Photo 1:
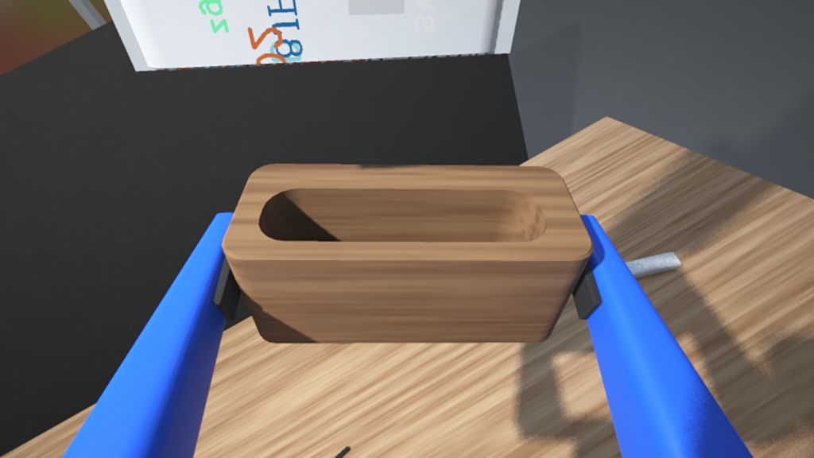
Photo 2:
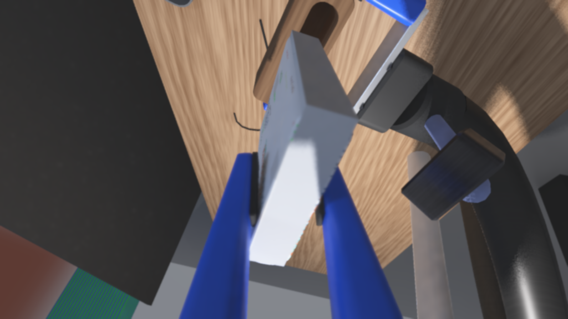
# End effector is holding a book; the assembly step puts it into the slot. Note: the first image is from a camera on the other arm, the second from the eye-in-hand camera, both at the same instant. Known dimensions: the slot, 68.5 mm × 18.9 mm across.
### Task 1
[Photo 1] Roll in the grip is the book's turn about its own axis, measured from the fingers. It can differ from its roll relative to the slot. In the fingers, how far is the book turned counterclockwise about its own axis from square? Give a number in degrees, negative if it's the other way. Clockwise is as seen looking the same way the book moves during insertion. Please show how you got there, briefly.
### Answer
Across its leading end, its midline runs from (143, 54) to (495, 38)
Square in the fingers, that would run from (136, 76) to (475, 22)
So it's rolled about 17° clockwise
So: -17
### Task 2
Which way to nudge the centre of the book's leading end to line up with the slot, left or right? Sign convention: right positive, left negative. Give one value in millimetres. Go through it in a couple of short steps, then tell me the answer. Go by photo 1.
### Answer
Leading end at (329, 45), slot at (403, 213)
Gap along the axis ≈ 36.8 mm
Pushed straight in, it lands at (346, 196)
Its miss has a component of 57.0 px left
Scale that way ≈ 4.06 px/mm
Offset = 57.0 / 4.06 = 14.0 mm
So: +14.0
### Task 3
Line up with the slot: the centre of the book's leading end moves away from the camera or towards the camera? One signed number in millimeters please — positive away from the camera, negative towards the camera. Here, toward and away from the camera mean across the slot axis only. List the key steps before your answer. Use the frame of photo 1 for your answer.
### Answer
Photo 1: leading end at (329, 45), slot at (403, 213)
Photo 2: leading end at (285, 93), slot at (303, 56)
Let g be the gap along the axis, d the offset away from photo 1's camera, and s the offset to the right in photo 1
s ≈ -14.0 mm
In photo 1 it looks 31.2 mm out along the axis: 0.74 g + 0.67 d + 0.06 s = 31.2
In photo 2 it looks 16.2 mm out along the axis: 0.27 g - 0.6 d - 0.75 s = 16.2
Solving: g = 36.9 mm, d = 7.1 mm
So: -7.1
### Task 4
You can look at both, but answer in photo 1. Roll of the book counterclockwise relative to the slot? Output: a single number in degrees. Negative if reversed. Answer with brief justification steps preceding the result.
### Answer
Across its leading end, its midline runs from (143, 54) to (495, 38)
Matched to the slot, that would run from (153, 43) to (502, 48)
So it's rolled about 9° counterclockwise
So: +9
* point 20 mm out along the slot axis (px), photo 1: (405, 142)
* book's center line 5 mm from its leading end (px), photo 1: (326, 17)
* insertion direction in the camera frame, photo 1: [-0.02, 0.71, 0.70]
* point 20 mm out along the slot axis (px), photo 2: (305, 66)
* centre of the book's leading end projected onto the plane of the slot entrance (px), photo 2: (284, 72)
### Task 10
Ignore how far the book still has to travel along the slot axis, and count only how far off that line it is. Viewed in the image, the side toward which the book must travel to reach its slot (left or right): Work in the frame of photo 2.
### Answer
Right
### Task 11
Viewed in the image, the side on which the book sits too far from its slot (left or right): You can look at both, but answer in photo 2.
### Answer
Left
